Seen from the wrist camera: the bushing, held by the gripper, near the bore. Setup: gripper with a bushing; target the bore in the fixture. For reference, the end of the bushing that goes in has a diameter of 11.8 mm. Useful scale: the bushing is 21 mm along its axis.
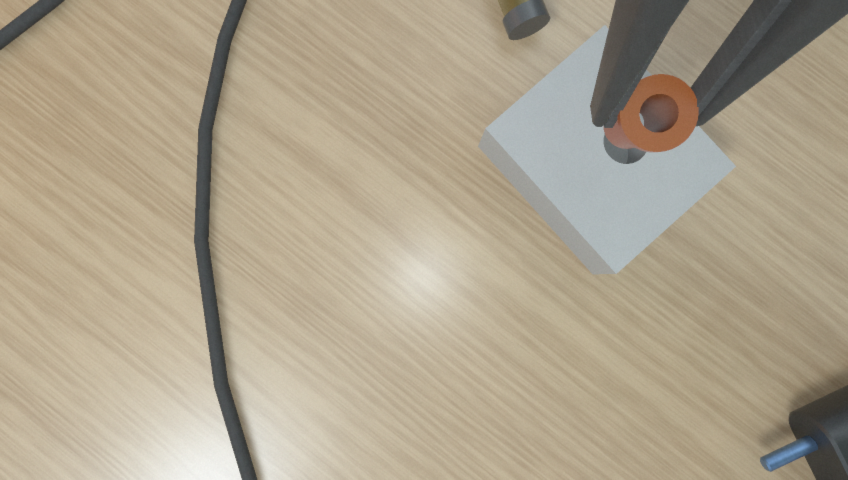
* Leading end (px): [627, 124]
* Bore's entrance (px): [626, 141]
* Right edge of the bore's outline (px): [648, 141]
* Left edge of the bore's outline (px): [603, 141]
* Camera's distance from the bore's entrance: 16.4 cm
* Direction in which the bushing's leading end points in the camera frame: [0.07, -0.10, 0.99]
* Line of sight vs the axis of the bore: 25°
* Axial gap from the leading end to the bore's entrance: 19.1 mm
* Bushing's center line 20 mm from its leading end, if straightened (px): [663, 97]
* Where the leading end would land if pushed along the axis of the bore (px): [602, 143]

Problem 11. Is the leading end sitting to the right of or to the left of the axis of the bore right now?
Left

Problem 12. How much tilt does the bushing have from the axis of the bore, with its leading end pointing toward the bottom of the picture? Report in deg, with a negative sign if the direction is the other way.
-10

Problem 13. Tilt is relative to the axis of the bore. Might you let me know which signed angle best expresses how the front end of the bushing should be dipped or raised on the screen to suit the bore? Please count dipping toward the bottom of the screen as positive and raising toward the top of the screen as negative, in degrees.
+10°

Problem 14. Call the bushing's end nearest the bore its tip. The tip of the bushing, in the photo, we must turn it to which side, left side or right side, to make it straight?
left

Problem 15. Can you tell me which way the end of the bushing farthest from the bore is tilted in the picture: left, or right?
Left
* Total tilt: 10°
